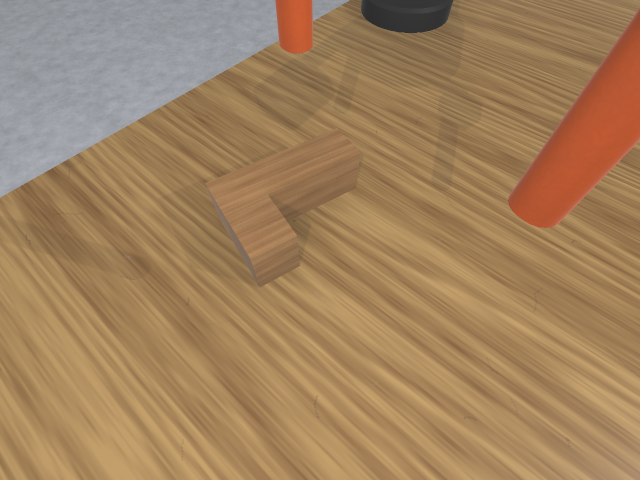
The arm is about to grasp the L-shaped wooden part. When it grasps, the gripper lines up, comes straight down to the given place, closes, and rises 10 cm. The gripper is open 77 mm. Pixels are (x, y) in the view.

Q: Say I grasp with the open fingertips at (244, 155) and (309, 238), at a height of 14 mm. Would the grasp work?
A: Yes
